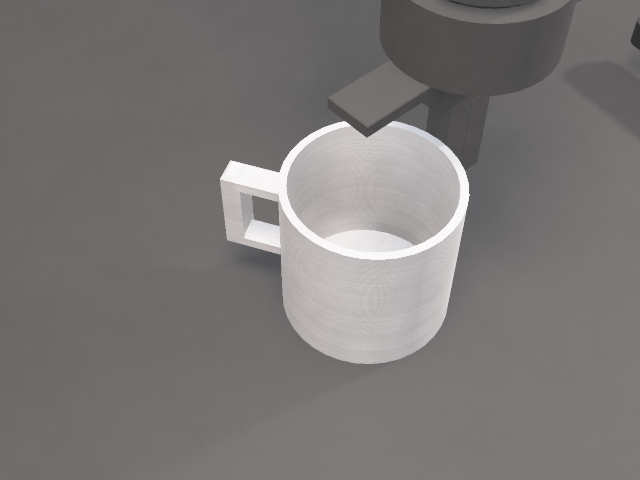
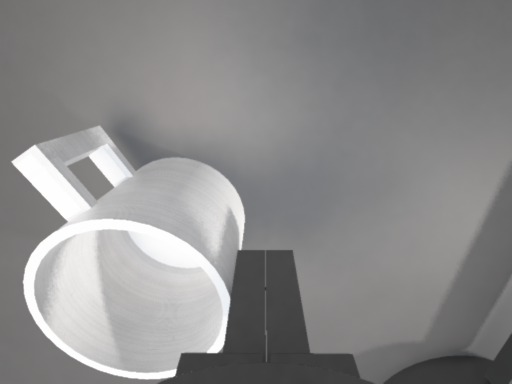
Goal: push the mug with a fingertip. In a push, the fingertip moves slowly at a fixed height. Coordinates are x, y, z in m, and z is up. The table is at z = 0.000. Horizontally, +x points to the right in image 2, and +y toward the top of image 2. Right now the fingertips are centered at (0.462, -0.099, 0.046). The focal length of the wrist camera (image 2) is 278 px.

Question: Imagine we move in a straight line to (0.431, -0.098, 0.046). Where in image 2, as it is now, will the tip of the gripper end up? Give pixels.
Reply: (199, 256)

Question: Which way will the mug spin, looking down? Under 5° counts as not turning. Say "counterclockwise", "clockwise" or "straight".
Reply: straight

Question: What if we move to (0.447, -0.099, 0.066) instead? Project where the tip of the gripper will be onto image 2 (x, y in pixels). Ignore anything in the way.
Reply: (227, 288)

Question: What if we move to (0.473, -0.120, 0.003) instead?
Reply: (282, 245)
